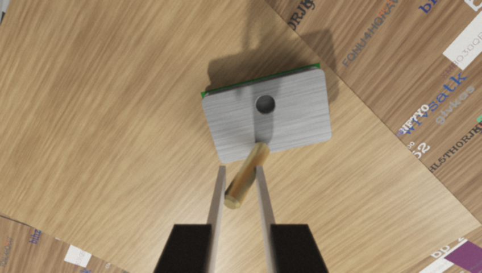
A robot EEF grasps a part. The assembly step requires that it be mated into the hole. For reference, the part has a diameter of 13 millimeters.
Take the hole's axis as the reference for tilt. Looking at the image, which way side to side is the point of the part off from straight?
Right
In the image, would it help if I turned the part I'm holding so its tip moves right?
No
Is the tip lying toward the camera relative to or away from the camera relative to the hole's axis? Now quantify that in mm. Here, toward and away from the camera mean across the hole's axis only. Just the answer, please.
Away, 31.1 mm
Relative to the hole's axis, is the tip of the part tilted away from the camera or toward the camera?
Toward
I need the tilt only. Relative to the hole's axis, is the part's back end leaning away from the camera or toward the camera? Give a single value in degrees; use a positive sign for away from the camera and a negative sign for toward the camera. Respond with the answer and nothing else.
+12
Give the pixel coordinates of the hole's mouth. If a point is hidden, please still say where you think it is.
[265, 104]
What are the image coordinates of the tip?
[263, 147]
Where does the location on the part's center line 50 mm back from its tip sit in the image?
[233, 197]
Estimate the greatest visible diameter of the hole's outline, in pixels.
20 px
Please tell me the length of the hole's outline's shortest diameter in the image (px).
19 px
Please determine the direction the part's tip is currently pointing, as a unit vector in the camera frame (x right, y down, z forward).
[0.43, -0.60, 0.68]
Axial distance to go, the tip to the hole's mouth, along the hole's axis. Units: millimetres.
Can't tell exactly at this size: probably 0 to 8 mm. A closer look would help.
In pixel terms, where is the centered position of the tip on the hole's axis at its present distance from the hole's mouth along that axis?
[265, 105]
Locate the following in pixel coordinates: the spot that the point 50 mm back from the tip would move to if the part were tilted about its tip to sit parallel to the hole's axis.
[270, 183]
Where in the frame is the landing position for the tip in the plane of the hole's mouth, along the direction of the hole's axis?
[262, 145]
